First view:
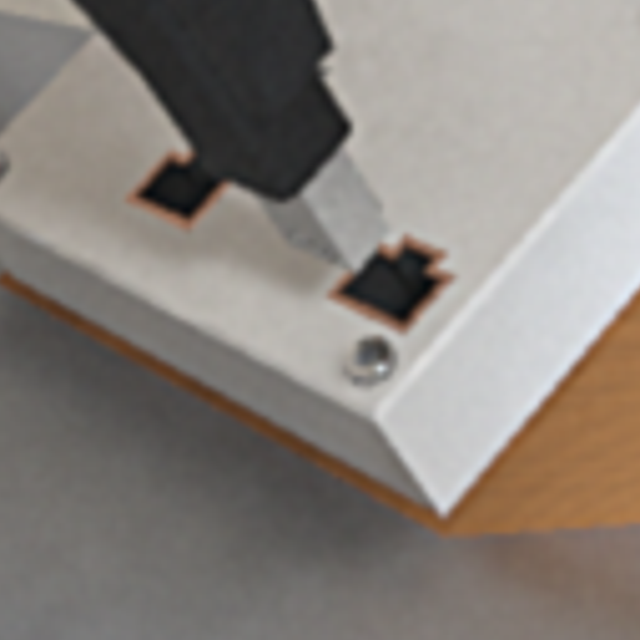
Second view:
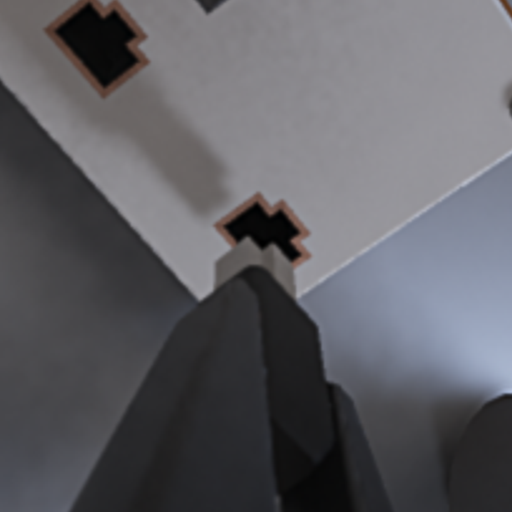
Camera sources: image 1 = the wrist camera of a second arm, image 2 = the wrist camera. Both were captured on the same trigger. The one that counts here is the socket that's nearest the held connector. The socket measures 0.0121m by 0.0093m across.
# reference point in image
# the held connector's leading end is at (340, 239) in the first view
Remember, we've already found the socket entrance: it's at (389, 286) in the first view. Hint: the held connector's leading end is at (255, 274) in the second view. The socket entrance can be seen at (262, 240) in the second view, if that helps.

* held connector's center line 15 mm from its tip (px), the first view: (281, 151)
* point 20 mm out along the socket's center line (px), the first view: (314, 173)
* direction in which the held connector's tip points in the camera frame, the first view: [0.49, 0.64, 0.59]
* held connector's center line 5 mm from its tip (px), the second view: (255, 289)
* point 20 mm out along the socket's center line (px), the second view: (266, 296)
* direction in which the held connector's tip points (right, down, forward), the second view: [-0.09, -0.57, 0.82]
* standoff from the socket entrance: 11 mm
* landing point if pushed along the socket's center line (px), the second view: (253, 246)
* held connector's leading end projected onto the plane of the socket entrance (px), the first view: (379, 297)
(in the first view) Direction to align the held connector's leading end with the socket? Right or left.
right
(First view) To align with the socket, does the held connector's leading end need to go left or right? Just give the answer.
right
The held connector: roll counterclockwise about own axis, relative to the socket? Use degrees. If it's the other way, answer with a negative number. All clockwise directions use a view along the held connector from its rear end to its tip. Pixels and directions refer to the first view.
2
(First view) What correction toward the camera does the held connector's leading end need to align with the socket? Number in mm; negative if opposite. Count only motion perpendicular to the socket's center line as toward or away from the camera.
-1
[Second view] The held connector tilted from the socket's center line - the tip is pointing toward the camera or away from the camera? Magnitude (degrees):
0°
